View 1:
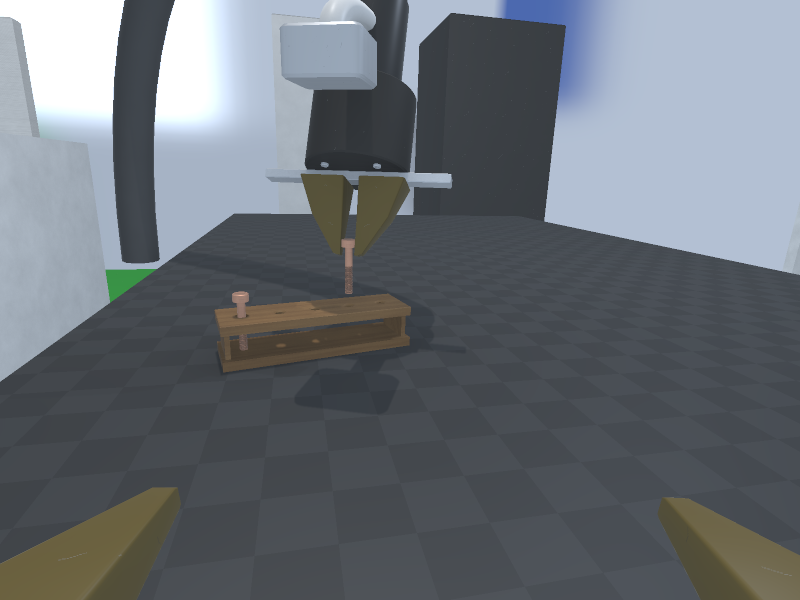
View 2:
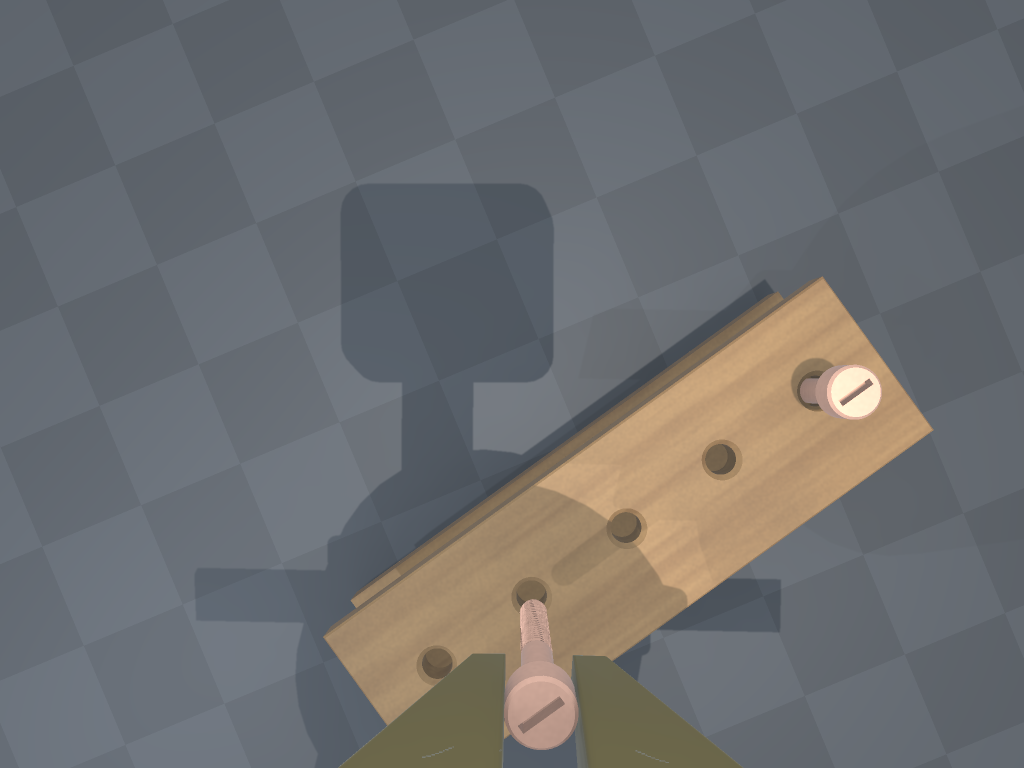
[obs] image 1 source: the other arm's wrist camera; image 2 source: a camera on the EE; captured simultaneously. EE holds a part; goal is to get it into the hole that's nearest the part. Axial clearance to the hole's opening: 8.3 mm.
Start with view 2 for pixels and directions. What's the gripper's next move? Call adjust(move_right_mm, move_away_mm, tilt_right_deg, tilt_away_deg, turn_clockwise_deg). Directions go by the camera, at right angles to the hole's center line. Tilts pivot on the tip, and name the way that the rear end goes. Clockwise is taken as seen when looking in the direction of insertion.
adjust(-0.1, 0.0, 0, 0, 0)
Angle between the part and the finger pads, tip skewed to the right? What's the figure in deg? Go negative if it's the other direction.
0.0
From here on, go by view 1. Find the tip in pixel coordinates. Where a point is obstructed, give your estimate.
(348, 293)
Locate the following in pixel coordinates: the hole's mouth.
(348, 305)
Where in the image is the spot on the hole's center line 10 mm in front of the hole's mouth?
(348, 290)
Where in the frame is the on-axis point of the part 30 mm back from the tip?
(348, 247)
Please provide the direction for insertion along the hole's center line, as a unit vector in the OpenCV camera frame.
[-0.03, 0.96, 0.27]
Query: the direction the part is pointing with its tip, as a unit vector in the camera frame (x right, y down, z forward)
[-0.03, 0.97, 0.26]
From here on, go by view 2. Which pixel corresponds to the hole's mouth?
(531, 597)
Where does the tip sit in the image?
(533, 612)
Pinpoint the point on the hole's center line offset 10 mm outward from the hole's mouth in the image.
(533, 615)
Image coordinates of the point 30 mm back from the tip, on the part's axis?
(539, 693)
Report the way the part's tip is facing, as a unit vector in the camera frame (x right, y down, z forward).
[0.00, -0.01, 1.00]
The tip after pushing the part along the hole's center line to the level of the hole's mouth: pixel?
(532, 597)
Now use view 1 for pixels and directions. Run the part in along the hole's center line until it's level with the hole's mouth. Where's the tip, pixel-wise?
(348, 305)
